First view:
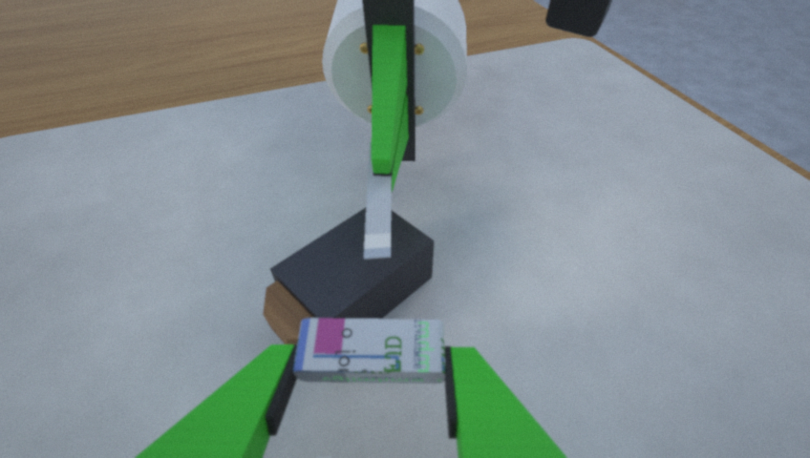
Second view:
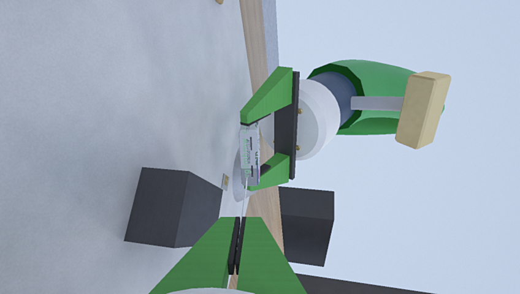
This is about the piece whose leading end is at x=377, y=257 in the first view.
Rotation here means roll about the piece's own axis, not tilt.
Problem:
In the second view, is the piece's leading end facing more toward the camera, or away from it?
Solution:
away
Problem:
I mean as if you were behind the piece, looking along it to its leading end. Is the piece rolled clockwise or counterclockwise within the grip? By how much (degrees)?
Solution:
clockwise, 6°
